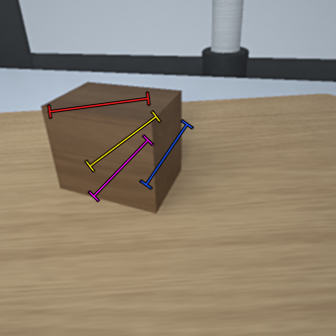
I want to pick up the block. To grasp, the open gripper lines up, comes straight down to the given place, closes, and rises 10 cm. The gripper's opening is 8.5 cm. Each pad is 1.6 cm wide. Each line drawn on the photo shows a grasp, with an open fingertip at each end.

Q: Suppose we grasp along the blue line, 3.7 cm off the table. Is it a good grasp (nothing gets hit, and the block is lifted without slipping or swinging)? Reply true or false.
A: true
